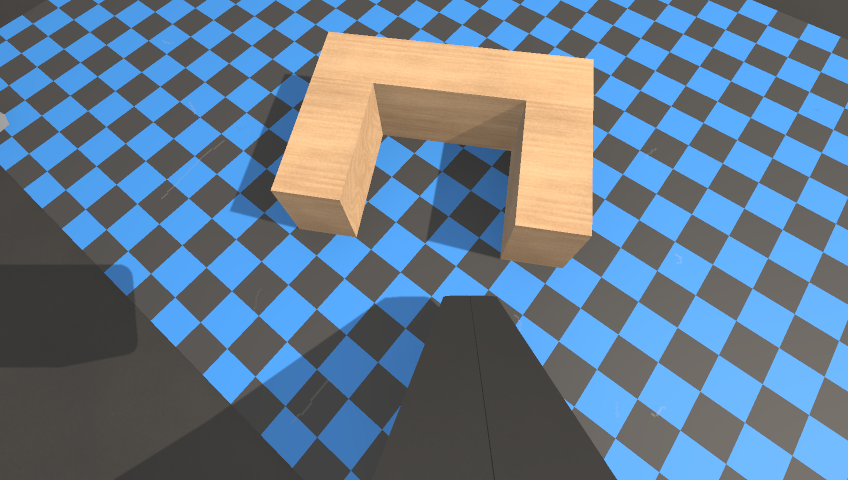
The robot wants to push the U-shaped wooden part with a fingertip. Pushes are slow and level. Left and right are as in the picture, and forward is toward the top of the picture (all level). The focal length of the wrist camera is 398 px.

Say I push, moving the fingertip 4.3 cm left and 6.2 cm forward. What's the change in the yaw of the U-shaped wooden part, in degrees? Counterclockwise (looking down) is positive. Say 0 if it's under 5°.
-23

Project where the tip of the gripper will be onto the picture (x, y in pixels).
(339, 133)
